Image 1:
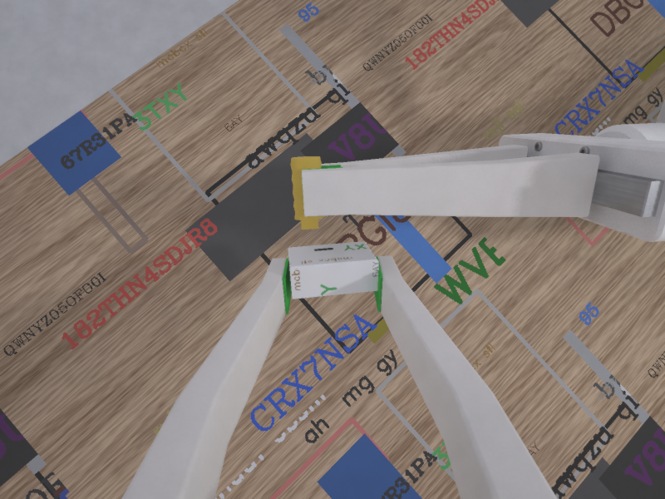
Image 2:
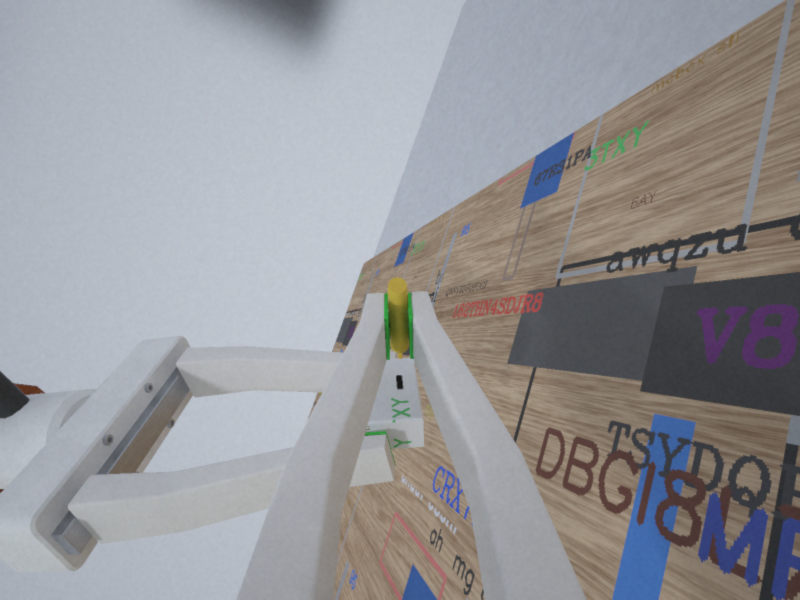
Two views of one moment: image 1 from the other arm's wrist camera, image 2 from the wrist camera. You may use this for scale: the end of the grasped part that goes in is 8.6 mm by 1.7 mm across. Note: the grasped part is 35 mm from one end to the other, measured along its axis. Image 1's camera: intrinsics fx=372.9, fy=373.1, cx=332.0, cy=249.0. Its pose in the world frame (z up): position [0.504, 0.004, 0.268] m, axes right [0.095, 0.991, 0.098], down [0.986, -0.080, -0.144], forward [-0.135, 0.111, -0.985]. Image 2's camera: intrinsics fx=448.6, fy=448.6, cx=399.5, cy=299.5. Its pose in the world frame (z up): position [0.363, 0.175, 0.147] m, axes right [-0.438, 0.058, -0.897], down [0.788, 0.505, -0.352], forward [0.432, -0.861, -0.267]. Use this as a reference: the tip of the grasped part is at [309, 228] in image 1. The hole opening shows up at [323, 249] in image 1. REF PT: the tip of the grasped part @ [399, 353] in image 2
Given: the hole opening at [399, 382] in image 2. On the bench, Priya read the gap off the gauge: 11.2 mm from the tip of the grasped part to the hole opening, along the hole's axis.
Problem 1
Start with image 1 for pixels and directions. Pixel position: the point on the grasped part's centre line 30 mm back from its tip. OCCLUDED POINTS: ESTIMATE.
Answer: [306, 167]
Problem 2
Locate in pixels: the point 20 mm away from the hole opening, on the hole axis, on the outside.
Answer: [321, 211]
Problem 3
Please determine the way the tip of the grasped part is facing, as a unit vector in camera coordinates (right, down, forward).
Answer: [0.04, 0.94, 0.34]
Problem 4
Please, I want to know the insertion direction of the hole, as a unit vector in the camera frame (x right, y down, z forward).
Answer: [0.04, 0.94, 0.34]
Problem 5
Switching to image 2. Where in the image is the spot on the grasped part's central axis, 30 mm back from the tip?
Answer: [397, 295]
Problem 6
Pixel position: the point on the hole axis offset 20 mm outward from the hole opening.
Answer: [398, 345]
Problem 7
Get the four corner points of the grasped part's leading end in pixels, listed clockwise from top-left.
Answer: [397, 348], [401, 347], [402, 358], [398, 359]
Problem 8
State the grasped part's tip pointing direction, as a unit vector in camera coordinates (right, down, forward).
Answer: [0.03, 0.86, 0.51]
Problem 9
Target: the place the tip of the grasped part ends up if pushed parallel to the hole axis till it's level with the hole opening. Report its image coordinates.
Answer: [400, 372]
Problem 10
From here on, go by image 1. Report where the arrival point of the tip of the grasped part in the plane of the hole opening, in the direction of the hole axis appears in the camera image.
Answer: [311, 249]
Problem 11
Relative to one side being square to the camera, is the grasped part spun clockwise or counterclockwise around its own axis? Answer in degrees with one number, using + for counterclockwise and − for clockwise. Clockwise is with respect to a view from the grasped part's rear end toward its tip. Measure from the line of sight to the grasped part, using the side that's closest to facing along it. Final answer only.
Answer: 4
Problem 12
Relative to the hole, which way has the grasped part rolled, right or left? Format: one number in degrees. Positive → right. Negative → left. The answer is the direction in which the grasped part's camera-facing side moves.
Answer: 0
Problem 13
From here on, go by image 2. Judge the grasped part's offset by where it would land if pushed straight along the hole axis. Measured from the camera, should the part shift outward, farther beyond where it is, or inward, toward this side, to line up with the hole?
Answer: Inward
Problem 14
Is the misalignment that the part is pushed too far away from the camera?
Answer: Yes
